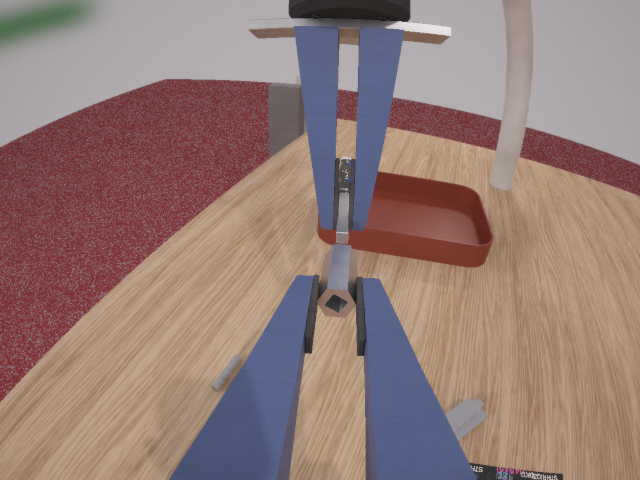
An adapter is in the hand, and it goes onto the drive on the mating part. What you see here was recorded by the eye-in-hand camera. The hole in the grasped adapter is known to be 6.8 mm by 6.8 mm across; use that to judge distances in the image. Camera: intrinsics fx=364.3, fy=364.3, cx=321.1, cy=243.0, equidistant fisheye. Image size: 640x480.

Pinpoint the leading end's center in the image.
(341, 256)
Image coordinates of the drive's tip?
(342, 238)
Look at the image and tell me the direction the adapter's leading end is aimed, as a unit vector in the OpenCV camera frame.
[0.10, -0.47, 0.88]
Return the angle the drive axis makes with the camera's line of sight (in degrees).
26
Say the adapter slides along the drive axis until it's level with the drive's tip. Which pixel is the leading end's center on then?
(342, 240)
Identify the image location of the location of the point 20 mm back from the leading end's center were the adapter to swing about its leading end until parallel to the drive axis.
(339, 279)
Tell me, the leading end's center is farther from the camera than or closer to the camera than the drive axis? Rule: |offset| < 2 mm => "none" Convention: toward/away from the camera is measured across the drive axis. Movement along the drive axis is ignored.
none
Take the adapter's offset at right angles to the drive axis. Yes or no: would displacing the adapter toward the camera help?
Yes
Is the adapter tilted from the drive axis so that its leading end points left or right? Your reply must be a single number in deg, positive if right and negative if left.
1
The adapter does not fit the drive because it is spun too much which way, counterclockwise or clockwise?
clockwise
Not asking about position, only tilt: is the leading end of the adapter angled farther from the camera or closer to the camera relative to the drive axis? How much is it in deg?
2° closer
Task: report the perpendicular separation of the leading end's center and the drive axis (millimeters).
1.3
